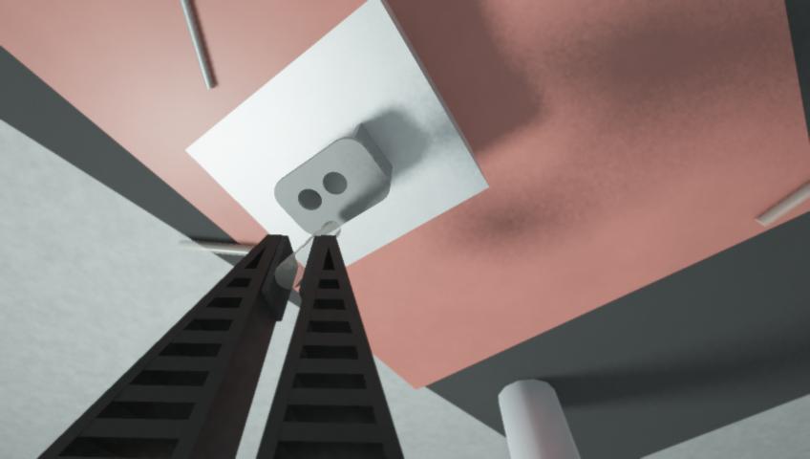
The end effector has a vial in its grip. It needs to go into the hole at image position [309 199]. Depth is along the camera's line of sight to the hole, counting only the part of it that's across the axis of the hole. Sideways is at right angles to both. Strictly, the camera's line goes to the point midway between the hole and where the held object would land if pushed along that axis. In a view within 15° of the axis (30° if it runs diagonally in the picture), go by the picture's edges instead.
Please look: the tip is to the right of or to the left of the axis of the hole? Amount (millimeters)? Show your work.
Tip at (332, 229), hole at (309, 199)
Gap along the axis ≈ 7.9 mm
Pushed straight in, it lands at (335, 220)
Its miss has a component of 31.7 px right
Scale that way ≈ 2.21 px/mm
Offset = 31.7 / 2.21 = 14.3 mm
So: 14.3 mm right
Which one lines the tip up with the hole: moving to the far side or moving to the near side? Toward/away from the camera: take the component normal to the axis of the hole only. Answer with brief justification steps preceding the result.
Tip at (332, 229), hole at (309, 199)
Gap along the axis ≈ 7.9 mm
Pushed straight in, it lands at (335, 220)
Its miss has a component of 9.3 px to the far side
Scale that way ≈ 1.84 px/mm
Offset = 9.3 / 1.84 = 5.1 mm
So: near side
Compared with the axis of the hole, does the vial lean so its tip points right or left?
right
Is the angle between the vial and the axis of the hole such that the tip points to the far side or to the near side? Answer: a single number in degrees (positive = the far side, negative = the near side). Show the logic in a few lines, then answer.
Tip at (332, 229)
50 mm back along its center line: (298, 266)
If it were straight, that would be at (304, 307)
The difference has a component of 31.8 px to the near side
At about 2.31 px/mm, that's 31.8 / 2.31 = 13.8 mm
Its tail end leans asin(13.8 / 50) = 16° that way, so its tip points to the far side
So: 16
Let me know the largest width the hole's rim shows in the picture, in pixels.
25
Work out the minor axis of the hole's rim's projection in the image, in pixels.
21
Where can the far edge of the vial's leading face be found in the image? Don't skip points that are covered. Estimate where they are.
(328, 236)
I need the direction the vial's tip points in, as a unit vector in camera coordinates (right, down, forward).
[0.02, -0.23, 0.97]
